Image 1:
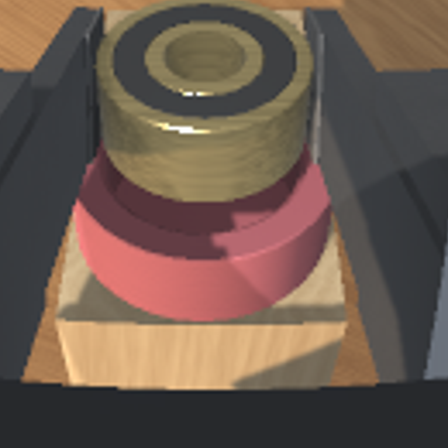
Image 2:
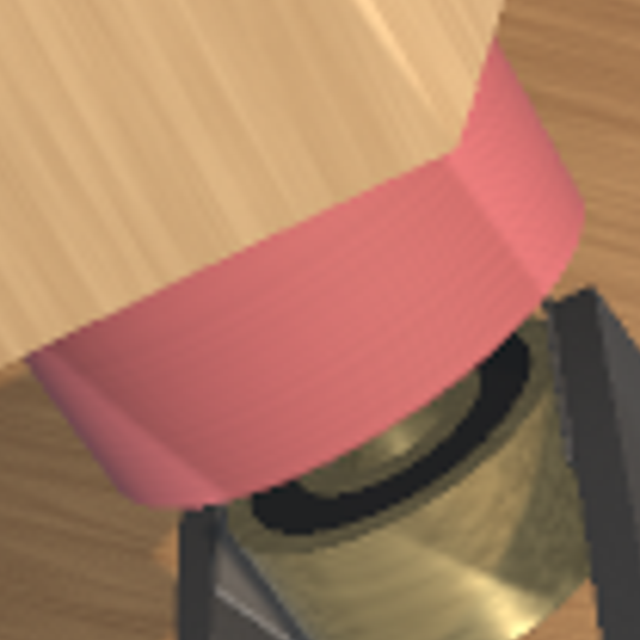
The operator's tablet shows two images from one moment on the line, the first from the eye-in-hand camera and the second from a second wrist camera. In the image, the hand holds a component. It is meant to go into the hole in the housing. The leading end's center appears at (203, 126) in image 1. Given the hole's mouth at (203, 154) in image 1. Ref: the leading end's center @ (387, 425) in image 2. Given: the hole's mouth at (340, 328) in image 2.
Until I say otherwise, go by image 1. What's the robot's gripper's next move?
Move the component 2.6 mm farther from the camera. Then push it straight in.

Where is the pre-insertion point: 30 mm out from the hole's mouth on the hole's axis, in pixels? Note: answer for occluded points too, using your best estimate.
(204, 25)

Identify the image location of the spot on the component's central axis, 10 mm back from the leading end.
(204, 83)

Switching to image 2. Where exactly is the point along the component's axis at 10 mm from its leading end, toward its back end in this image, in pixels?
(439, 505)

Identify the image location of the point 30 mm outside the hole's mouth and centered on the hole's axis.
(493, 565)

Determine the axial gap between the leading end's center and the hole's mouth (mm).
9.7

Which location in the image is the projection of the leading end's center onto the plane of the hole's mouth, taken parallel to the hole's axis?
(334, 342)

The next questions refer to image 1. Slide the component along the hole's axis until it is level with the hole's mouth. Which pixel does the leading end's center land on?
(203, 164)
